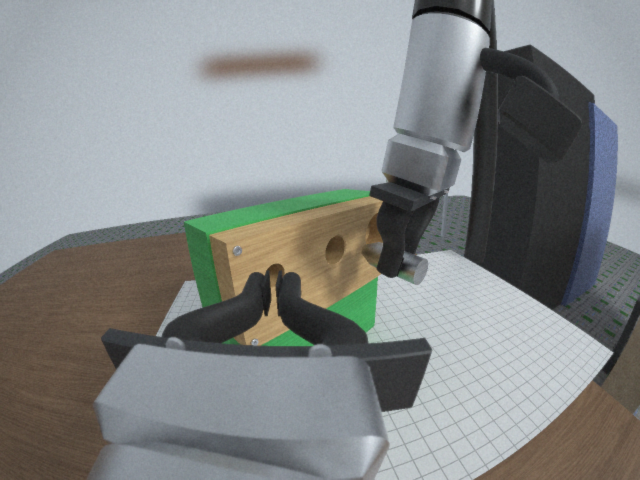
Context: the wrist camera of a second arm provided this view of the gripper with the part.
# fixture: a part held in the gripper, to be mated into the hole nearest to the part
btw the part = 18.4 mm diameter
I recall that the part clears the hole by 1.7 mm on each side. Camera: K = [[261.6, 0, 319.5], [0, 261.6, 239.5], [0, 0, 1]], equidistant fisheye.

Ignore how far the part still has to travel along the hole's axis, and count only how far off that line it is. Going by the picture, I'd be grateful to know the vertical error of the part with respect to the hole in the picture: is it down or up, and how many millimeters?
Up, 6 mm

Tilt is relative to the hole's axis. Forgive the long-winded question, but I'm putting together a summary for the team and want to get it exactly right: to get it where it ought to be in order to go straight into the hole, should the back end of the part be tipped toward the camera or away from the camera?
Away

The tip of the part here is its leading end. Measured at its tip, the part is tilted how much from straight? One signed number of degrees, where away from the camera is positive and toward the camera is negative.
+5°

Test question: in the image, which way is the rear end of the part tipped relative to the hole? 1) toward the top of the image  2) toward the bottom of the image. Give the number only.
2

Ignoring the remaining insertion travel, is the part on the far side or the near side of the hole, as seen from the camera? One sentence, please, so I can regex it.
It is on the far side.

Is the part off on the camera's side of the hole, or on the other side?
the other side
